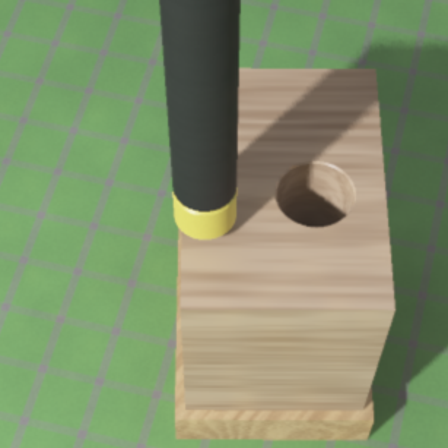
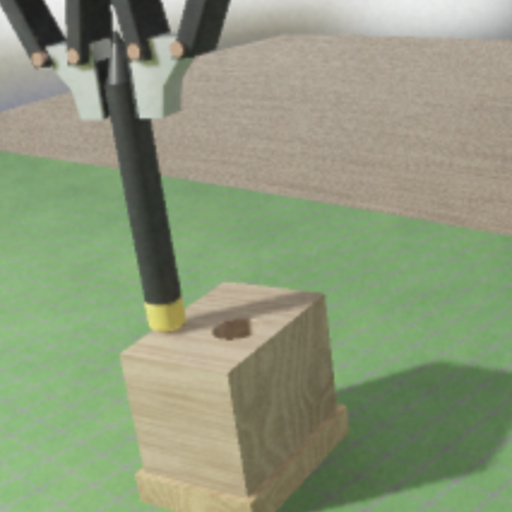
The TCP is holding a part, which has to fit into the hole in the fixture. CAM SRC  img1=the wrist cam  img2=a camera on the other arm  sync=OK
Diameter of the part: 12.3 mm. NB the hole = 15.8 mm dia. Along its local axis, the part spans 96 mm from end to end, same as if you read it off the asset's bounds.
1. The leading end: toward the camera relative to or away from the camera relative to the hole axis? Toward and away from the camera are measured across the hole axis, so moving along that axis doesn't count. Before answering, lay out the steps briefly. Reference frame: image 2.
Image 2: leading end at (168, 325), hole at (236, 328)
Image 1: leading end at (205, 216), hole at (315, 193)
Let g be the gap along the axis, d the offset away from image 2's camera, and s the offset to the right in image 2
s ≈ -21.6 mm
In image 2 it looks 4.5 mm out along the axis: 0.91 g + 0.4 d + 0.02 s = 4.5
In image 1 it looks -20.9 mm across the axis (right is positive): -0.74 d + 0.67 s = -20.9
Solving: g = 1.6 mm, d = 8.7 mm
Final answer: Away
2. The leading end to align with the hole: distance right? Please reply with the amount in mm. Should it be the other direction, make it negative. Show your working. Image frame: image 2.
Leading end at (168, 325), hole at (236, 328)
Gap along the axis ≈ 1.5 mm
Pushed straight in, it lands at (169, 329)
Its miss has a component of 66.8 px left
Scale that way ≈ 3.09 px/mm
Offset = 66.8 / 3.09 = 21.6 mm
Final answer: 21.6
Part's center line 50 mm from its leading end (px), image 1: (200, 16)
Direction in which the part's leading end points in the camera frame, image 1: [0.01, 0.40, 0.92]
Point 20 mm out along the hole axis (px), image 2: (228, 270)
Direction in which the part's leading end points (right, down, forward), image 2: [0.13, 0.92, 0.38]
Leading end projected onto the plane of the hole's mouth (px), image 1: (205, 221)
